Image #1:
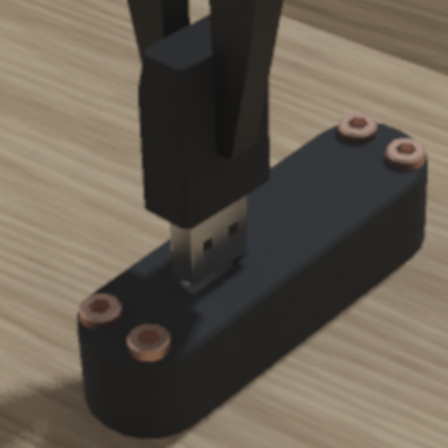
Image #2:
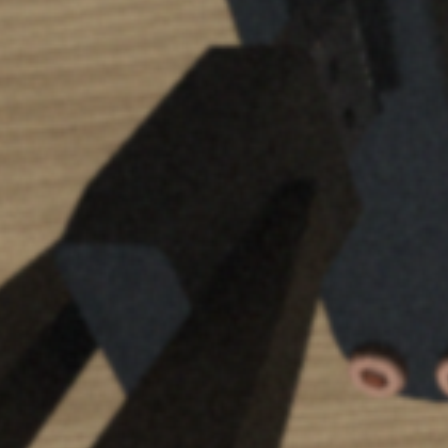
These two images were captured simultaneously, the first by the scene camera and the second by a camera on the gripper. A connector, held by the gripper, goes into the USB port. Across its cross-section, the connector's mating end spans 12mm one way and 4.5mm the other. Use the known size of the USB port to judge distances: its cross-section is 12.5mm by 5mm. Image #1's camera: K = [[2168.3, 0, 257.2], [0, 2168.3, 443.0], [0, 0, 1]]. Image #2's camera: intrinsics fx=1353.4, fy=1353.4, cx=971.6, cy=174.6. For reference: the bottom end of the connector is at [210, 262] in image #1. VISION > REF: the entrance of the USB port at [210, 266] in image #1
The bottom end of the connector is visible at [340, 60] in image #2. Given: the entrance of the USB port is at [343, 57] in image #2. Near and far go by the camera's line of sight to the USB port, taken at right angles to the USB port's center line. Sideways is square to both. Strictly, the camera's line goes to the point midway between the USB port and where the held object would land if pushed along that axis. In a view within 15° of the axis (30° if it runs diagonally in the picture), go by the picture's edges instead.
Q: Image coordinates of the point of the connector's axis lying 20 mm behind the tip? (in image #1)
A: [206, 148]
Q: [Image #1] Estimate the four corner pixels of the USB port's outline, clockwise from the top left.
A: [169, 279], [227, 238], [251, 252], [193, 294]
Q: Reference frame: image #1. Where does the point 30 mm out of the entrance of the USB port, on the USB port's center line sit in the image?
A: [202, 102]
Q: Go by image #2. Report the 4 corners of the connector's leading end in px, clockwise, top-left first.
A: [298, 5], [347, 5], [380, 113], [334, 113]
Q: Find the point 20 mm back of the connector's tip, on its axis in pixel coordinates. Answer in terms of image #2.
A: [250, 186]
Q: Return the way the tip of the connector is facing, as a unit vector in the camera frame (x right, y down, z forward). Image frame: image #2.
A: [0.00, -0.59, 0.81]
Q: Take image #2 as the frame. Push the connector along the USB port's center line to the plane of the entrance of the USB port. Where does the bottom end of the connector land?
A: [344, 57]
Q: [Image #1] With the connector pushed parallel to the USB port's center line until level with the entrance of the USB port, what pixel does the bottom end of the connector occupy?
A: [210, 266]
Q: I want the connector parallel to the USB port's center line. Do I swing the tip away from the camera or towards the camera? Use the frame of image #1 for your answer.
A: away
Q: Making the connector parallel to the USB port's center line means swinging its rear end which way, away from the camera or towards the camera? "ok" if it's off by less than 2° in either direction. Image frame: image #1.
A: towards
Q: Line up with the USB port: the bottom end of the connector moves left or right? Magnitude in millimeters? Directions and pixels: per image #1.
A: 0 mm
